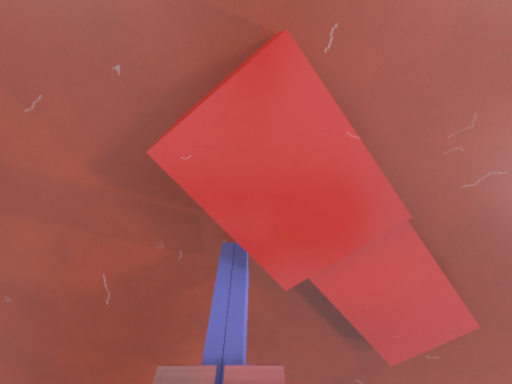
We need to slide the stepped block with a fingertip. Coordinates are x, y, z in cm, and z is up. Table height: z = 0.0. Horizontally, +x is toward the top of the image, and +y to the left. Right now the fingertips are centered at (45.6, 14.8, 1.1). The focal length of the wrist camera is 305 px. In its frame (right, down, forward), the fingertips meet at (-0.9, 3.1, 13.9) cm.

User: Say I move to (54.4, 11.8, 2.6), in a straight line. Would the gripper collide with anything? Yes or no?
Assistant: Yes

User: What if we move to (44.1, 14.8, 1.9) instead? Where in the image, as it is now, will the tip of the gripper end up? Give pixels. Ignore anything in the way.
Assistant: (235, 296)
